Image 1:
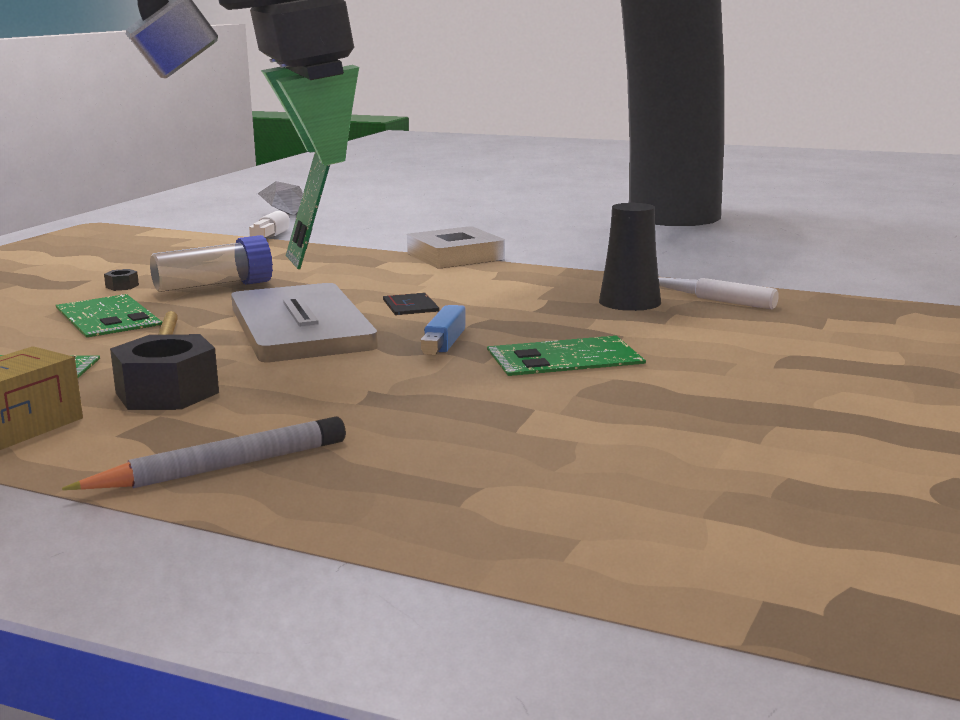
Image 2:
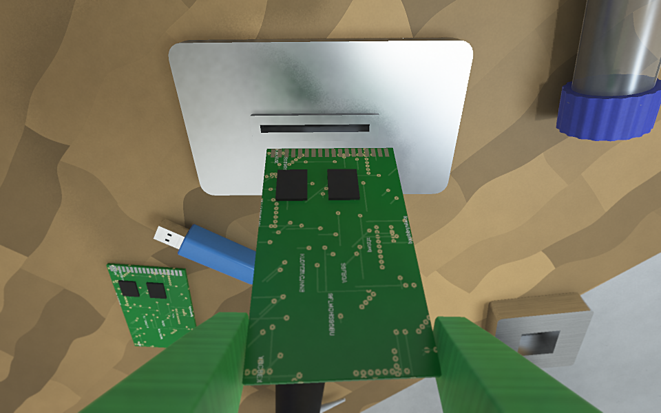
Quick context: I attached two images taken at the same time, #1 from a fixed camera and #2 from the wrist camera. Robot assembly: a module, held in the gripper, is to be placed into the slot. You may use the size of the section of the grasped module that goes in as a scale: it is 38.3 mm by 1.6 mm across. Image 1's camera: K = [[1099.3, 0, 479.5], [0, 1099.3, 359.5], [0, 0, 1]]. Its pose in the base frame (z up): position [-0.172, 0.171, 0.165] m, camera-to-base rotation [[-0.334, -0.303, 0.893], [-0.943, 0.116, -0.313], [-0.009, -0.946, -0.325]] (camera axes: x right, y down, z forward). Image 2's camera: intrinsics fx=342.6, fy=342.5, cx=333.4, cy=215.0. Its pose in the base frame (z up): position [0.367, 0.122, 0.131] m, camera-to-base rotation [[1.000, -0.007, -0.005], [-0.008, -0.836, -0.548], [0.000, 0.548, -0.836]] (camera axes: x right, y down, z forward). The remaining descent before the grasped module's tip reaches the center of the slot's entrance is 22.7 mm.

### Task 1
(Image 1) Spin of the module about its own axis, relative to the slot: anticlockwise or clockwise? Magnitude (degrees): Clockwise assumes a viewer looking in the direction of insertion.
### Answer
2 degrees clockwise

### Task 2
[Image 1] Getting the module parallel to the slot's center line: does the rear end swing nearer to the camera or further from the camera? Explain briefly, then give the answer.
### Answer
If it were straight, the module would be seen about 76° from end-on
It's seen about 83° from end-on
Its rear end leans 83 - 76 = 7° further from the camera, so its tip points nearer to the camera
Answer: nearer

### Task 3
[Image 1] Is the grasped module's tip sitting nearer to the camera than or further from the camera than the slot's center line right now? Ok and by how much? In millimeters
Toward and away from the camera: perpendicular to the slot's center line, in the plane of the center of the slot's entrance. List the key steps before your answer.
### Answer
Image 1: tip at (292, 262), slot at (299, 309)
Image 2: tip at (330, 149), slot at (314, 128)
Let g be the gap along the axis, d the offset away from image 1's camera, and s the offset to the right in image 1
s ≈ -2.1 mm
In image 1 it looks 23.3 mm out along the axis: 0.96 g + 0.28 d = 23.3
In image 2 it looks 5.5 mm across the axis (right is positive): 1.0 d + 0.01 s = 5.5
Solving: g = 22.7 mm, d = 5.5 mm
Answer: 5.5 mm further
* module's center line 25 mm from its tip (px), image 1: (306, 214)
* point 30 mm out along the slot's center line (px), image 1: (296, 250)
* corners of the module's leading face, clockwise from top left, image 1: (285, 255), (288, 256), (300, 269), (297, 269)
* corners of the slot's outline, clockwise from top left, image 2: (260, 125), (369, 124), (369, 131), (260, 132)
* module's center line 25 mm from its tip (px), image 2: (334, 215)
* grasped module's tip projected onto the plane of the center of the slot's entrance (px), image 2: (330, 125)
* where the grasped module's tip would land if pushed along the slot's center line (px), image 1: (295, 306)

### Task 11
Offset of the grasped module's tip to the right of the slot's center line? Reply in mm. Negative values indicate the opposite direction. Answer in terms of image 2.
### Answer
5.7

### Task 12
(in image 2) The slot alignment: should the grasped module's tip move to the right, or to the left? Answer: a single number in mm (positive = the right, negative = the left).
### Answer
-5.7

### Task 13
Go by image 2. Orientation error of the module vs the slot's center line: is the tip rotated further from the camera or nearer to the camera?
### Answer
nearer
